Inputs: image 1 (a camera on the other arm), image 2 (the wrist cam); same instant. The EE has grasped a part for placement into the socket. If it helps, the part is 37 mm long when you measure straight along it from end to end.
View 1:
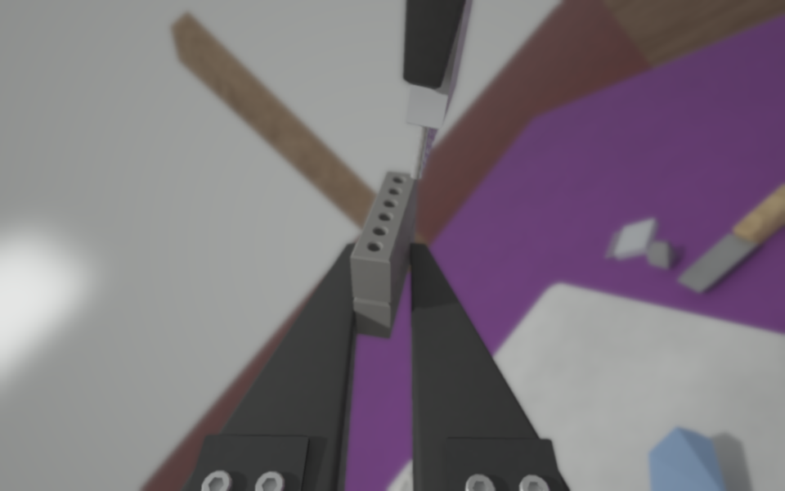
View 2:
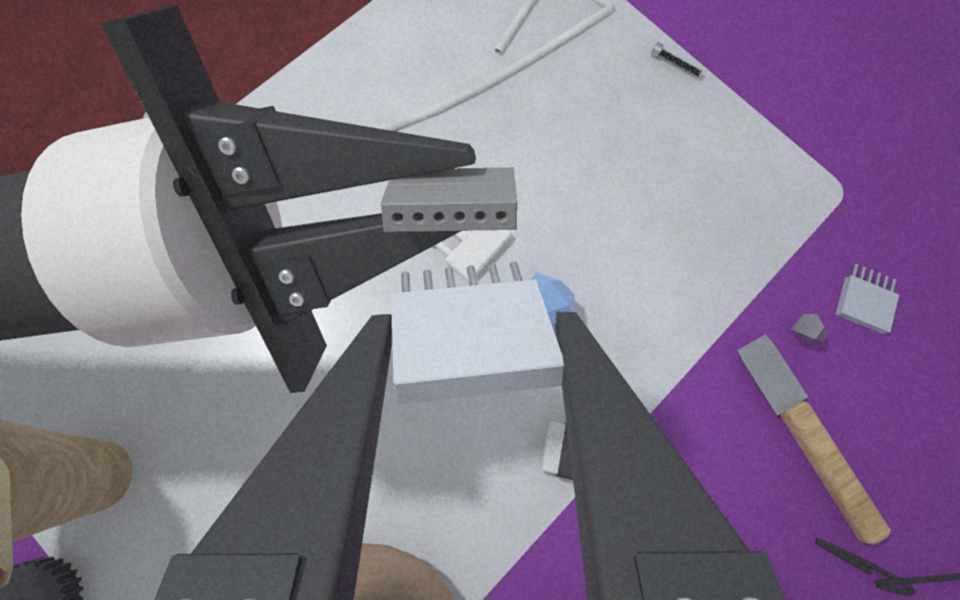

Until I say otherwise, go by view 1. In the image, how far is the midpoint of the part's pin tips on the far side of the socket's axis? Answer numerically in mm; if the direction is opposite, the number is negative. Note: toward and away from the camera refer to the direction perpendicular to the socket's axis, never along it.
2

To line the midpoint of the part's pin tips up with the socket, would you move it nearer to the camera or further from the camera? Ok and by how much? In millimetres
nearer, 2 mm

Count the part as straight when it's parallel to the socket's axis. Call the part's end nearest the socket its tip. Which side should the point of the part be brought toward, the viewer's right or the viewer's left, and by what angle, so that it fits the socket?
The viewer's right, 6.9°

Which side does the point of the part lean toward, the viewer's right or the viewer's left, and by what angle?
The viewer's left, 6.9°

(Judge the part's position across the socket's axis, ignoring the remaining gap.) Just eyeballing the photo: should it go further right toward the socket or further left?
It should go further left.

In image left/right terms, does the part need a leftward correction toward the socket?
Yes

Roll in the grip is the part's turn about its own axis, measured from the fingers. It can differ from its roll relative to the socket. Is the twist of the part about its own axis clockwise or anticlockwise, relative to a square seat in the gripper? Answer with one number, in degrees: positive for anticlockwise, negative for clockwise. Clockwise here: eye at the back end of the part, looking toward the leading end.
-0.4

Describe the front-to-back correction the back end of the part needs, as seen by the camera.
Leaning toward the camera

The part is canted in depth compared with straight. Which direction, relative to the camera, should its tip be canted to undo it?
Away from the camera
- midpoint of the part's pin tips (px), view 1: (425,152)
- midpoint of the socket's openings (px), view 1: (388,209)
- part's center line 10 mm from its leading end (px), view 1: (434,103)
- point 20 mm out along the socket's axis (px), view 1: (387,123)
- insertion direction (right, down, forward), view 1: [0.00, 0.77, 0.63]
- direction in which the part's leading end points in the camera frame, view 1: [-0.13, 0.84, 0.53]
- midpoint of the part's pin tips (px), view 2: (459,269)
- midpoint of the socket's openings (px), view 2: (449,217)
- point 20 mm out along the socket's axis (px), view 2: (444,257)
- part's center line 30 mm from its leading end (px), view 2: (476,360)
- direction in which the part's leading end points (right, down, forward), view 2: [-0.13, -0.63, 0.77]
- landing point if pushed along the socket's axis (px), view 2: (461,243)
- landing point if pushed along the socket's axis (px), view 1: (422,206)

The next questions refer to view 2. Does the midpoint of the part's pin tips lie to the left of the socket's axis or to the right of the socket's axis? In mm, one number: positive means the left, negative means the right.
-4

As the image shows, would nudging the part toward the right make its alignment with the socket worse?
Yes
